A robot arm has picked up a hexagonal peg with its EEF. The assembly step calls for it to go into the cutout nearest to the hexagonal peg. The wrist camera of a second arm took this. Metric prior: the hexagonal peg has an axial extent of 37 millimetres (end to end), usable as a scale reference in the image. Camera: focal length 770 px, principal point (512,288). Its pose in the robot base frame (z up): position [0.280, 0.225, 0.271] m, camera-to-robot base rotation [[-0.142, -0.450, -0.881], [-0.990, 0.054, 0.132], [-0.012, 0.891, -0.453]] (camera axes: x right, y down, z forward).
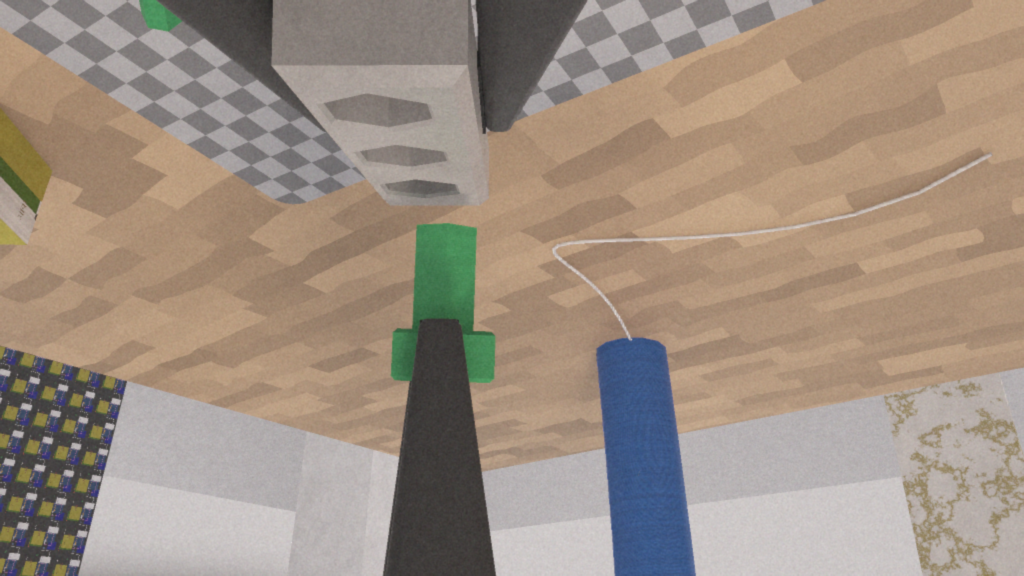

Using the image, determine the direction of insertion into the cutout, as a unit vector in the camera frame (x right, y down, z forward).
[0.00, -1.00, 0.09]
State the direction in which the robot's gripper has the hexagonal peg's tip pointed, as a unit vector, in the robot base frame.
[0.35, -0.07, -0.93]
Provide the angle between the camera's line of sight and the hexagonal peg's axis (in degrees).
79.7 degrees
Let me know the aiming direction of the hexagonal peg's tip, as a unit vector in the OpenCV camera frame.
[0.03, -0.99, 0.11]
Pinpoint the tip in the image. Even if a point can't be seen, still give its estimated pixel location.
(446,229)
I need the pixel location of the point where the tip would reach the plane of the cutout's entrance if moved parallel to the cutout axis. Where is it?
(446,192)
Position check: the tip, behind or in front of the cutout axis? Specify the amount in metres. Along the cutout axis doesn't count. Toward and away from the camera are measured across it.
Behind, 0.0028 m
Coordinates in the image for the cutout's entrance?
(420,189)
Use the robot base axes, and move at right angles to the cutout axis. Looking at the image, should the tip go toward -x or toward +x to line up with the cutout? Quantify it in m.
+x, 0.0039 m
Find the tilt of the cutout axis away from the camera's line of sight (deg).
77.7 degrees
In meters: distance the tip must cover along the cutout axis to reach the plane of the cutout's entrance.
0.0092 m
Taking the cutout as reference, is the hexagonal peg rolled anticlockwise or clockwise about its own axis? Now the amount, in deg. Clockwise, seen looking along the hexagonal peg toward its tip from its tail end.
Clockwise, 8.2 degrees
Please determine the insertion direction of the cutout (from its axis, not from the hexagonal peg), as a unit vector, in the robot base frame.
[0.37, -0.04, -0.93]
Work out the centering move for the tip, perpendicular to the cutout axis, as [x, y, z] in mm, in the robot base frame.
[3.9, 5.3, 1.3]
